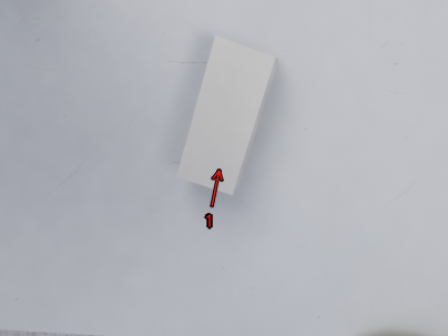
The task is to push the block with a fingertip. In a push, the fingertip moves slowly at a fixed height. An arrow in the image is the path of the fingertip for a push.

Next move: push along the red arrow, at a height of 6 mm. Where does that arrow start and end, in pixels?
From [211, 205] to [219, 170]

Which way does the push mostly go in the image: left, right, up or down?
up

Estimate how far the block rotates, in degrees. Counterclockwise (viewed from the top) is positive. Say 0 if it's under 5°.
0
